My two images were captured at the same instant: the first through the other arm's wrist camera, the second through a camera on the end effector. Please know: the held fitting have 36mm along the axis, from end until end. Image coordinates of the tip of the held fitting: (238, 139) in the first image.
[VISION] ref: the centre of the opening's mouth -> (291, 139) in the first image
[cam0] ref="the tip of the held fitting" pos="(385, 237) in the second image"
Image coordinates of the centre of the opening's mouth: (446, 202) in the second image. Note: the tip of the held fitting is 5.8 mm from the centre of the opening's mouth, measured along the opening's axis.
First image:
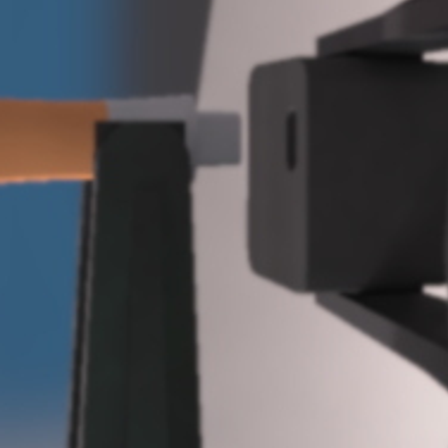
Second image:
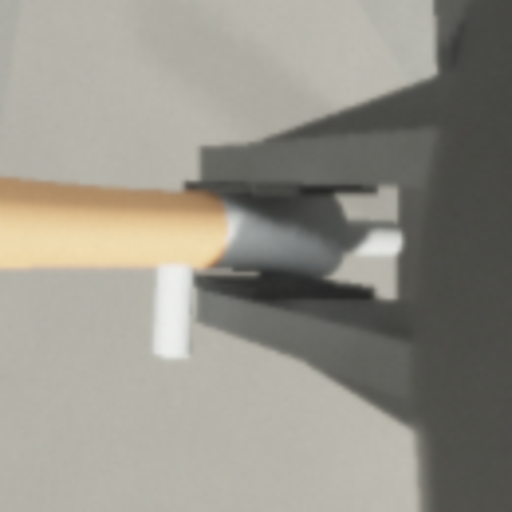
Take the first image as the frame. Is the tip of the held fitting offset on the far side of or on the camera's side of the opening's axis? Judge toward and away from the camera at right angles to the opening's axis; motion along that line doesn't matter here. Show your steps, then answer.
The first image: leading end at (238, 139), opening at (291, 139)
The second image: leading end at (385, 237), opening at (446, 202)
Let g be the gap along the axis, d the offset away from the first image's camera, and s the offset downward in the first image
s ≈ -0.1 mm
In the first image it looks 6.5 mm out along the axis: 0.95 g + 0.32 d = 6.5
In the second image it looks 3.2 mm across the axis (down is positive): 1.0 d = 3.2
Solving: g = 5.8 mm, d = 3.2 mm
Answer: Far side
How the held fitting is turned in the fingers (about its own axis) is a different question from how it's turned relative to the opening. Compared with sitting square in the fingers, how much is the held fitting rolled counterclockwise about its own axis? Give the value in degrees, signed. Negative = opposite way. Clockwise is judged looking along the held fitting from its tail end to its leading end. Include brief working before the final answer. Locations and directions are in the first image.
Across its leading end, its midline runs from (238, 111) to (238, 166)
Square in the fingers, that would run from (238, 111) to (238, 166)
So it's rolled about 0°
Answer: 0
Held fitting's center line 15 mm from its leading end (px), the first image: (116, 139)
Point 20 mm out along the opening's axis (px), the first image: (127, 139)
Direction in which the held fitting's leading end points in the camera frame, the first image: [0.92, 0.00, 0.39]
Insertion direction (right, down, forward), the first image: [0.93, 0.01, 0.37]
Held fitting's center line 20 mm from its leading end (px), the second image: (167, 228)
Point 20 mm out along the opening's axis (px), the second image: (234, 196)
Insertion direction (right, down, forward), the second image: [0.93, 0.04, 0.36]
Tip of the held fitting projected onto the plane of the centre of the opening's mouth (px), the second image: (444, 238)
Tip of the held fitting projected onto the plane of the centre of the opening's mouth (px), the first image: (283, 139)
